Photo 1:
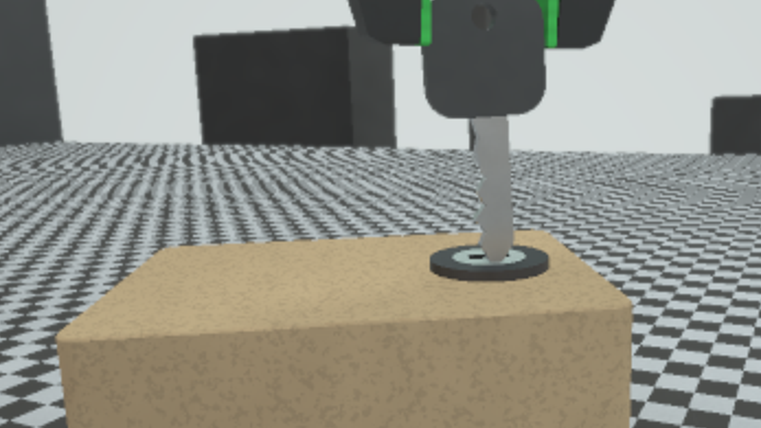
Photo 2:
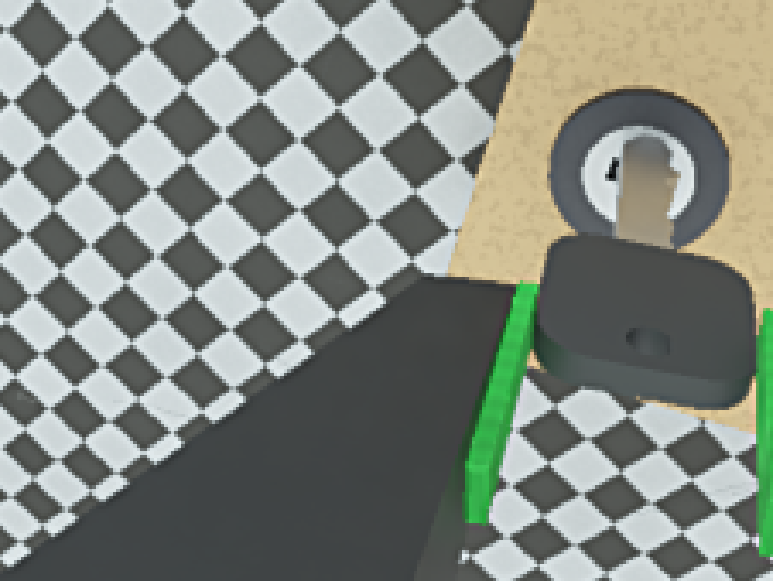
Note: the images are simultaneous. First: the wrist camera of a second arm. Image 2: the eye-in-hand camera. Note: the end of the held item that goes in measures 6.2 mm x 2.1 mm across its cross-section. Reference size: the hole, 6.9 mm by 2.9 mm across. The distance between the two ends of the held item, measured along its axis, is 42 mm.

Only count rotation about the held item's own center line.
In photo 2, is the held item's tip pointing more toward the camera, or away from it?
away
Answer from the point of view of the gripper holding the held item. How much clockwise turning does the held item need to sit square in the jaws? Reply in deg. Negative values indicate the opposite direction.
-8
